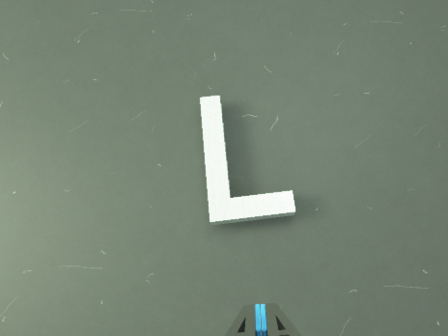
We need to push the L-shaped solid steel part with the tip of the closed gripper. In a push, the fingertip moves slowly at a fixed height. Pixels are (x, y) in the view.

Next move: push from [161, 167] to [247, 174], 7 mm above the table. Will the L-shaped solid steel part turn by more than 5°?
No
